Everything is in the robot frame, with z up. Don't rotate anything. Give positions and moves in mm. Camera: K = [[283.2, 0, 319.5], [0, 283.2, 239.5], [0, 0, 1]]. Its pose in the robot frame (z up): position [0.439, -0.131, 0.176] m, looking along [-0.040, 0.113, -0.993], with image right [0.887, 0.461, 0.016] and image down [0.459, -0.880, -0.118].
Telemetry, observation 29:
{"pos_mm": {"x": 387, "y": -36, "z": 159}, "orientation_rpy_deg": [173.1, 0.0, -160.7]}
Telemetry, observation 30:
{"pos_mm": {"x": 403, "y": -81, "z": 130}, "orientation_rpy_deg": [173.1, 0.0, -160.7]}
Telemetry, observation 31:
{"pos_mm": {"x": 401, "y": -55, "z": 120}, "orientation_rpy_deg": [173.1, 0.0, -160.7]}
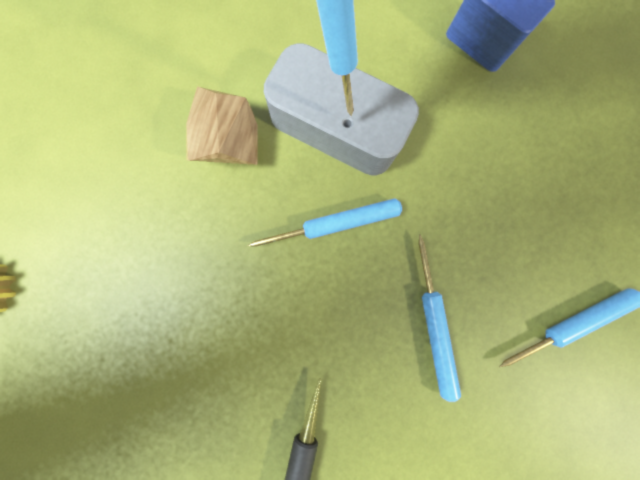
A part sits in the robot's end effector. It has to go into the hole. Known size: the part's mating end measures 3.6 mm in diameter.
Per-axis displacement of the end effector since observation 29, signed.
{"x": 14, "y": -19, "z": -39}
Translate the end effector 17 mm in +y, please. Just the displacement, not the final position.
{"x": 0, "y": 17, "z": 0}
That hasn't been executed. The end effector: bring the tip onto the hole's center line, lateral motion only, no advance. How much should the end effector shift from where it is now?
{"x": -1, "y": 0, "z": 0}
